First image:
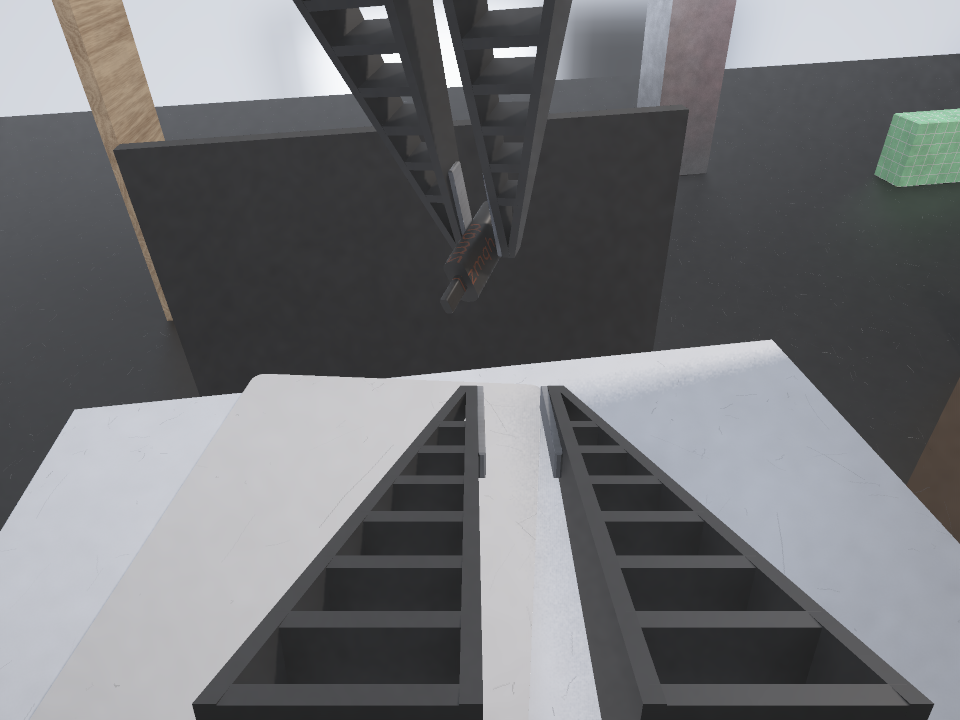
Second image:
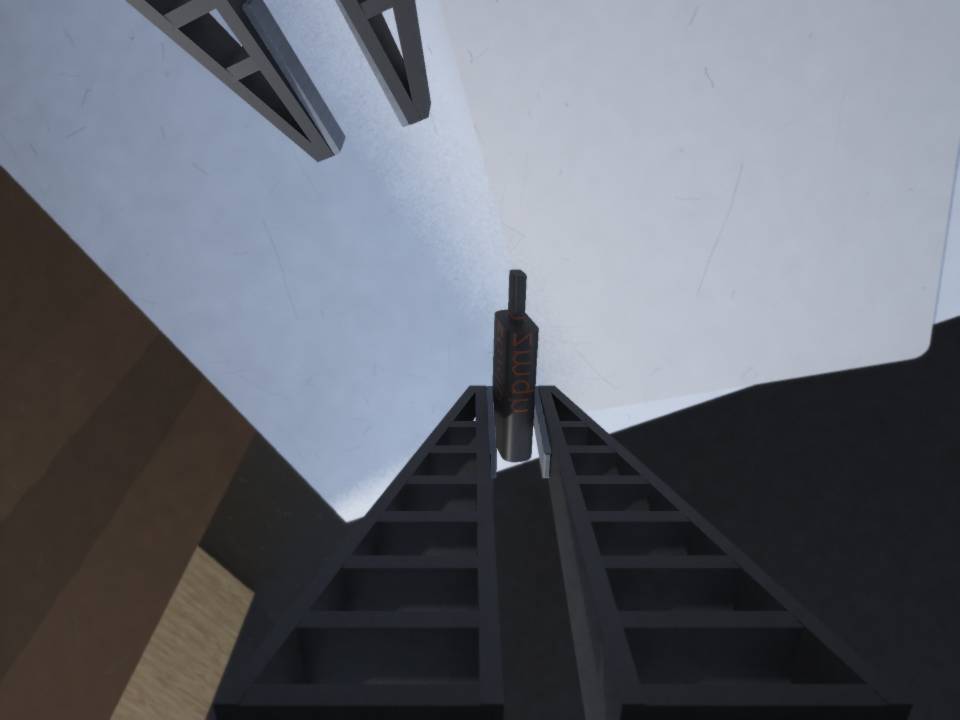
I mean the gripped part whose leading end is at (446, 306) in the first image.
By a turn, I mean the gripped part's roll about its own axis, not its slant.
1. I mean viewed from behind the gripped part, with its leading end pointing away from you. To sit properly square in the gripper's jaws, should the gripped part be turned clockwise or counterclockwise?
Counterclockwise
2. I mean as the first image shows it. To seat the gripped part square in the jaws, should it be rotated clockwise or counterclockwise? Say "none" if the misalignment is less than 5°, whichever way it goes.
Clockwise
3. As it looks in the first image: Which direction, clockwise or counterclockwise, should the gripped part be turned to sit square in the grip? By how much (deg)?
Clockwise, 12.8°
